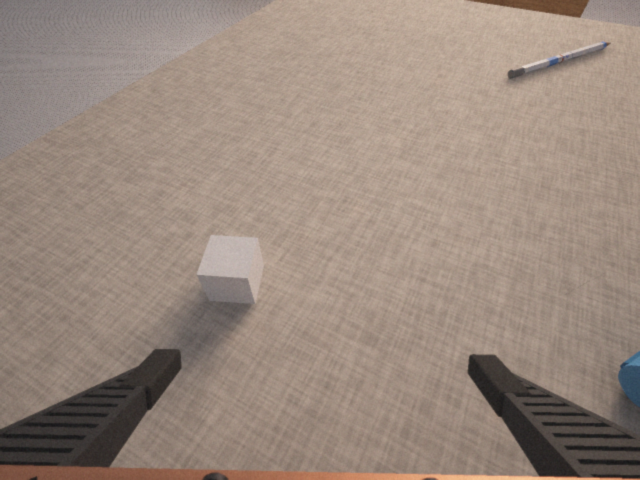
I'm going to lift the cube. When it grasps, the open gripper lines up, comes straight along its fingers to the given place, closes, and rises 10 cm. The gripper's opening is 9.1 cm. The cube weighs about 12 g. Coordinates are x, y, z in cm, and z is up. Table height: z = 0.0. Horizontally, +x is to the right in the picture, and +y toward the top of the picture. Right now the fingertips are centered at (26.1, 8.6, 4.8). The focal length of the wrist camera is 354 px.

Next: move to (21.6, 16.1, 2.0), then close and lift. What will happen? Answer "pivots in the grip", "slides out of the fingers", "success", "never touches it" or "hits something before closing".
success

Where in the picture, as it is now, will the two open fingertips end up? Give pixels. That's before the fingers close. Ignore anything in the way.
(145, 235) and (321, 237)
